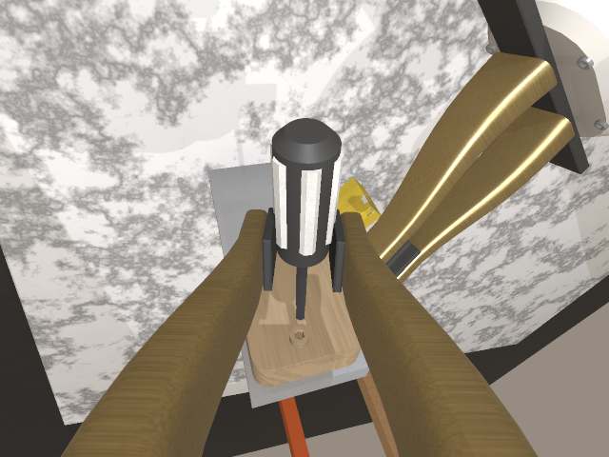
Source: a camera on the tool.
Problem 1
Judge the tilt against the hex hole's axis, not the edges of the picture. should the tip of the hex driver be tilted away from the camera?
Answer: no

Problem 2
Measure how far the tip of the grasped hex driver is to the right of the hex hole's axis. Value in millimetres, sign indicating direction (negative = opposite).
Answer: -1

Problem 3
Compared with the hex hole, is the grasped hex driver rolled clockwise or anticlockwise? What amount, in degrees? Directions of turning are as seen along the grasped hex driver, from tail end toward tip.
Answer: Hard to tell from this view: probably between 37 deg clockwise and 6 deg clockwise. I'd look again from closer, or from another side.

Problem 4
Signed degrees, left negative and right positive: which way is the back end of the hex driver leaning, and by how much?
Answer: -2°

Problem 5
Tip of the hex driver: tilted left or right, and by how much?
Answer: Right by 2°

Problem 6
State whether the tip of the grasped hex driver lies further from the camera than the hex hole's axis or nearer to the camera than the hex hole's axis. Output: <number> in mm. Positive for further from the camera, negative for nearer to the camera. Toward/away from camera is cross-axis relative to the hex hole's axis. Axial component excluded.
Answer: -4

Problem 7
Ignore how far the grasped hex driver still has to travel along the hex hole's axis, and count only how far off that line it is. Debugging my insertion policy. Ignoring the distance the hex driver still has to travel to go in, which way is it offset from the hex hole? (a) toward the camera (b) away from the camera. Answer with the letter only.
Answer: a
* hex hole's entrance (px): (299, 334)
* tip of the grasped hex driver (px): (300, 316)
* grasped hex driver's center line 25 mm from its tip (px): (301, 282)
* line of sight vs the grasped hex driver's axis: 28 deg
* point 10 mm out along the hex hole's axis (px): (300, 323)
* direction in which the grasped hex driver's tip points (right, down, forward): [-0.03, 0.66, 0.75]
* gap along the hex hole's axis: 24 mm
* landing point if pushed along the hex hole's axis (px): (297, 343)
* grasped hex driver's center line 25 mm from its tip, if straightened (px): (304, 280)
